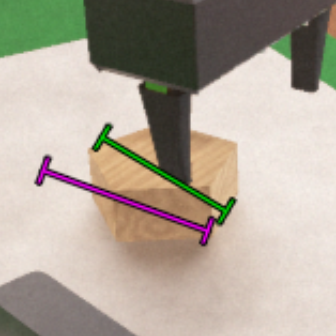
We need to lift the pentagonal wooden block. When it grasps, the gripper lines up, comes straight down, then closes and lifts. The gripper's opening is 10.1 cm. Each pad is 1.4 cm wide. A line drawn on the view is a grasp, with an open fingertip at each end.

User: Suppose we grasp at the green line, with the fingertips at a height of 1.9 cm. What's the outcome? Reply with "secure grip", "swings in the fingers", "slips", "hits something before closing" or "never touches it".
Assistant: secure grip
